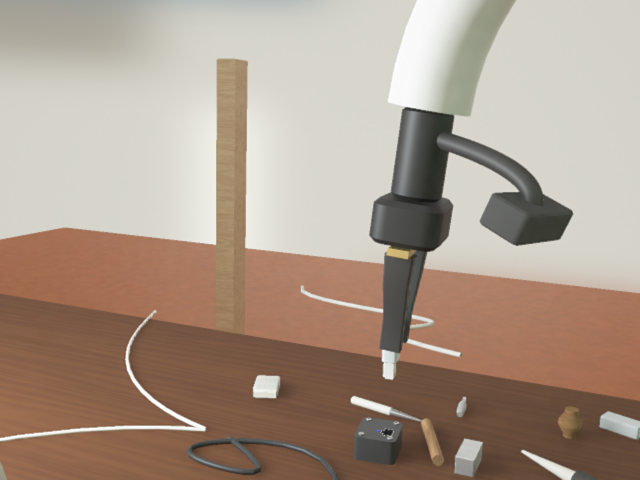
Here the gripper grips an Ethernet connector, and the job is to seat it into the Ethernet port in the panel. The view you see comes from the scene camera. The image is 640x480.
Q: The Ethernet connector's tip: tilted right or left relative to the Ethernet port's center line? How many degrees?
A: 0°

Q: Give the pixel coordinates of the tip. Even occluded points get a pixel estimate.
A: (390,376)

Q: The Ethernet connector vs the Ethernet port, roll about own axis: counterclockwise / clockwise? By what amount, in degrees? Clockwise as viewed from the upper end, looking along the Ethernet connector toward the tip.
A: Can't tell exactly from this view: probably between 30° clockwise and 3° counterclockwise. A closer look or another angle would help.

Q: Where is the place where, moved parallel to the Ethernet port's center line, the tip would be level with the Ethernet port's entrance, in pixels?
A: (387,432)

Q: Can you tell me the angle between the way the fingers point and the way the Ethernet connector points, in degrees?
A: 5

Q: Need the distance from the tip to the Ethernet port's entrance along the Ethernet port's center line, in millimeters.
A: 49.1

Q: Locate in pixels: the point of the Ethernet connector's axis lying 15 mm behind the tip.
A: (391,359)

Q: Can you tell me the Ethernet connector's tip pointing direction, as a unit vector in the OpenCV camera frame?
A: [-0.03, 0.98, 0.18]

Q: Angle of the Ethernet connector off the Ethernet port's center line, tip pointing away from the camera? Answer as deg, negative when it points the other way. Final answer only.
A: 0
